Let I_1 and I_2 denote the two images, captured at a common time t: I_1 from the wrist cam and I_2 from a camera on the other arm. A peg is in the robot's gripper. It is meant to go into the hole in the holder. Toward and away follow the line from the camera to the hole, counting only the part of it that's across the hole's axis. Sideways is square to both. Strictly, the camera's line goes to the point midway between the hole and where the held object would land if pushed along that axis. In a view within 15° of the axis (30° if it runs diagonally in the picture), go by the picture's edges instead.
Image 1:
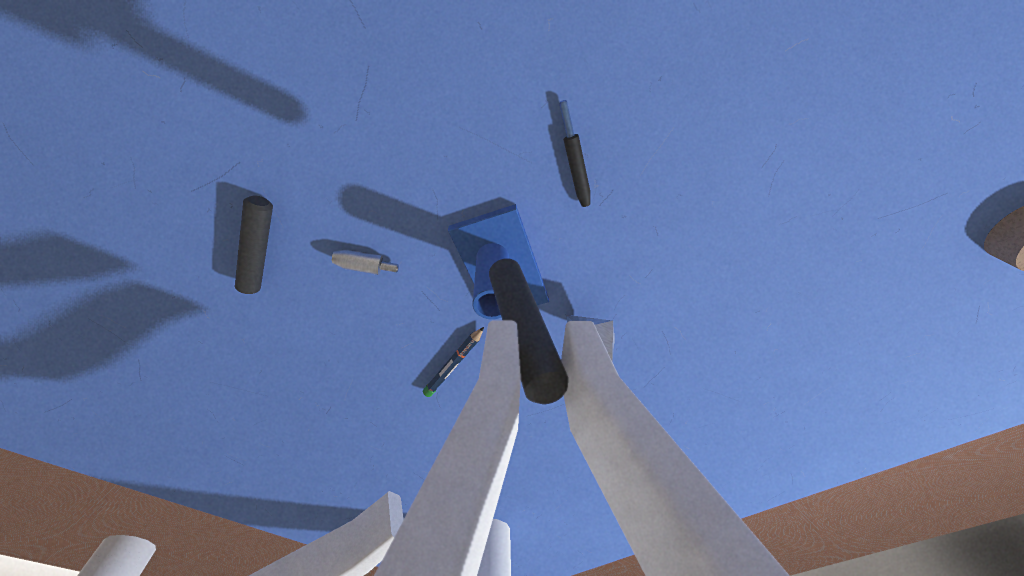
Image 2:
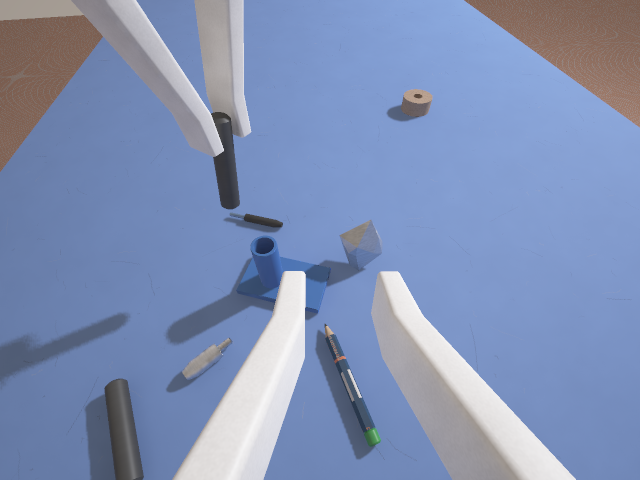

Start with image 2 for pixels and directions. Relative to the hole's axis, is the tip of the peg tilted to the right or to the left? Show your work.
Tip at (230, 205)
50 mm back along its center line: (222, 141)
If it were straight, that would be at (210, 147)
The difference has a component of 12.9 px to the right
At about 1.65 px/mm, that's 12.9 / 1.65 = 7.8 mm
Its rear end leans asin(7.8 / 50) = 9° that way, so its tip points to the left
So: Left

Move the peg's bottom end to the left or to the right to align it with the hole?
Right

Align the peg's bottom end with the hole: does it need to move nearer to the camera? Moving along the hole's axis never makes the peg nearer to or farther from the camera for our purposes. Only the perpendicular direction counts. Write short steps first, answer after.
Image 2: tip at (230, 205), hole at (263, 245)
Image 1: tip at (503, 269), hole at (491, 305)
Let g be the gap along the axis, d the offset away from image 2's camera, and s the offset to the right in image 2
s ≈ -14.2 mm
In image 2 it looks 35.1 mm out along the axis: 0.62 g + 0.78 d + 0.04 s = 35.1
In image 1 it looks -15.3 mm out along the axis: 0.63 g - 0.66 d + 0.42 s = -15.3
Solving: g = 18.1 mm, d = 31.4 mm
So: Yes

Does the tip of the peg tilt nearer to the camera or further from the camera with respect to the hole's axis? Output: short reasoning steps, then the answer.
If it were straight, the peg would be seen about 47° from end-on
It's seen about 53° from end-on
Its rear end leans 53 - 47 = 6° further from the camera, so its tip points nearer to the camera
So: Nearer
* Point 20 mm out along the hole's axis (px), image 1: (491, 331)
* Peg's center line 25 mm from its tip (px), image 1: (517, 305)
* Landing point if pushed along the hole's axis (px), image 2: (236, 221)
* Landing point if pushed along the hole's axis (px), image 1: (503, 248)

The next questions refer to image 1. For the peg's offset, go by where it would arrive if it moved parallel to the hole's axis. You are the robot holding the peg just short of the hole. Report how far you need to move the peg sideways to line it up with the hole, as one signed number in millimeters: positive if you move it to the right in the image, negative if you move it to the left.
-5.6 mm

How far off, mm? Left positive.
-5.6 mm

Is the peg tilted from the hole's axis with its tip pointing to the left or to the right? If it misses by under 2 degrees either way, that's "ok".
Left
